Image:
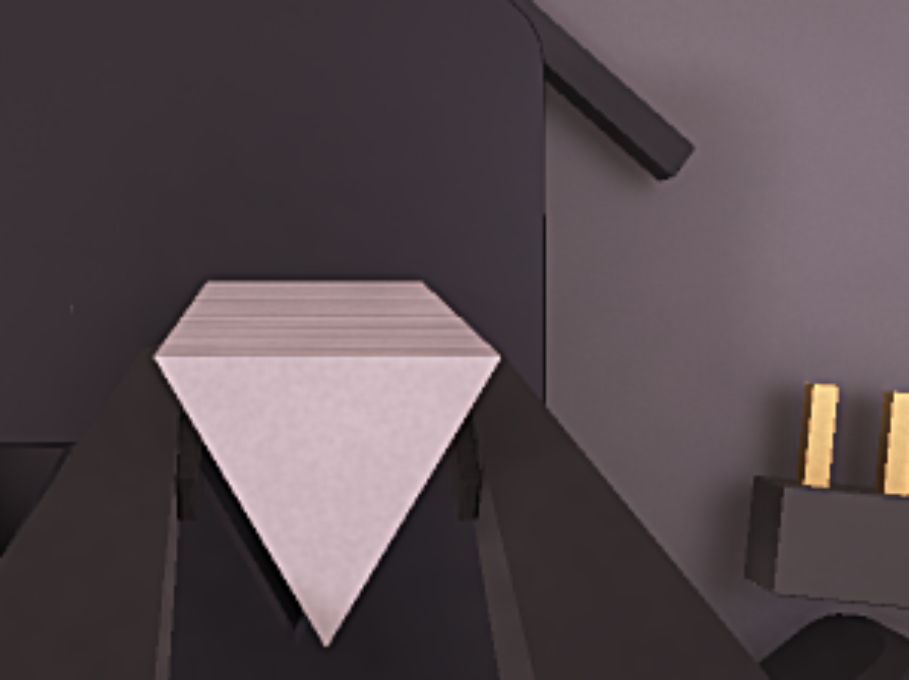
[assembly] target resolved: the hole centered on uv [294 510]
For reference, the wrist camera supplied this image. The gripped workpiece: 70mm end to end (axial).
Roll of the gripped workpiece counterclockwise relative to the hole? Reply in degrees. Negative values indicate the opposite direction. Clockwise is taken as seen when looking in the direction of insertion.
0
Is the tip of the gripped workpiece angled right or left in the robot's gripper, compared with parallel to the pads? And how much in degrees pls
1 degree right
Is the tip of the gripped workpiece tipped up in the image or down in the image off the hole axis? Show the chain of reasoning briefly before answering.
Tip at [314, 342]
50 mm back along its center line: [321, 411]
If it were straight, that would be at [329, 355]
The difference has a component of 55.8 px down in the image
At about 10.7 px/mm, that's 55.8 / 10.7 = 5.2 mm
Its back end leans asin(5.2 / 50) = 6° that way, so its tip points up in the image
=> Up
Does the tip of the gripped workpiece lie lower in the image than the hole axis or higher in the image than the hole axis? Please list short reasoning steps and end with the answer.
Tip at [314, 342], hole at [294, 510]
Gap along the axis ≈ 3.1 mm
Pushed straight in, it lands at [313, 341]
Its miss has a component of 168.8 px up in the image
Scale that way ≈ 7.61 px/mm
Offset = 168.8 / 7.61 = 22.2 mm
=> Higher
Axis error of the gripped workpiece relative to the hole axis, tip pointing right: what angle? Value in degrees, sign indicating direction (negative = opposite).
1
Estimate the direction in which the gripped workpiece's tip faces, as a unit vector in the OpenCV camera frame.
[0.02, -0.10, 0.99]
